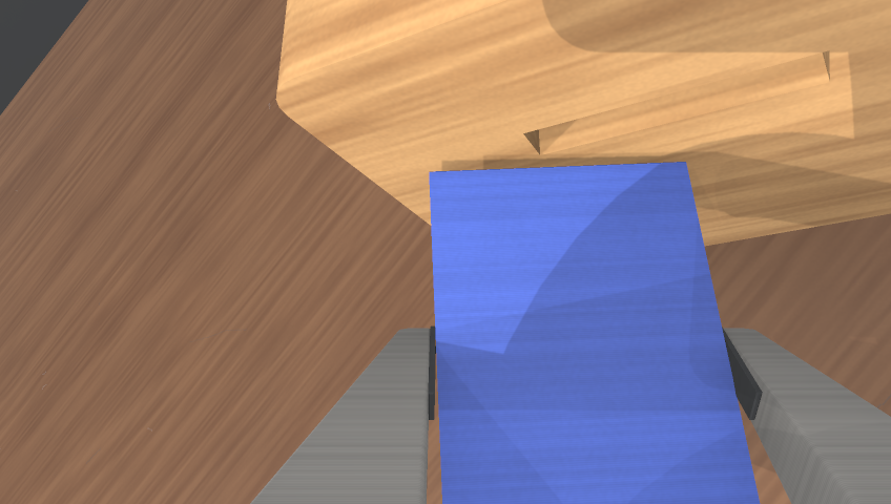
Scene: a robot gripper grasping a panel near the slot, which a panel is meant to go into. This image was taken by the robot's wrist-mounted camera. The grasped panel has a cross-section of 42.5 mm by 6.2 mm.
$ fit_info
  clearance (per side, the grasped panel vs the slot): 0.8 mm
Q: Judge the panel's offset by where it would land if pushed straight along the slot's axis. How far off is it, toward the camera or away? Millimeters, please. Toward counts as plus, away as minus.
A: -9.0 mm

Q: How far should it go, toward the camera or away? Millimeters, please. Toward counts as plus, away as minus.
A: +9.0 mm

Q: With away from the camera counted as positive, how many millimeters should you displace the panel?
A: -9.0 mm

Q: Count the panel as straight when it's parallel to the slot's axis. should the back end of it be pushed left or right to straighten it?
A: left

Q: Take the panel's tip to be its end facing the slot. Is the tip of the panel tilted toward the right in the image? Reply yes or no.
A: no

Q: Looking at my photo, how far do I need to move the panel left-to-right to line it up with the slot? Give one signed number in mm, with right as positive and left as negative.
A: +18.4 mm

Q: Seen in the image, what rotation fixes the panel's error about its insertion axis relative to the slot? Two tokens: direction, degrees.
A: anticlockwise 28
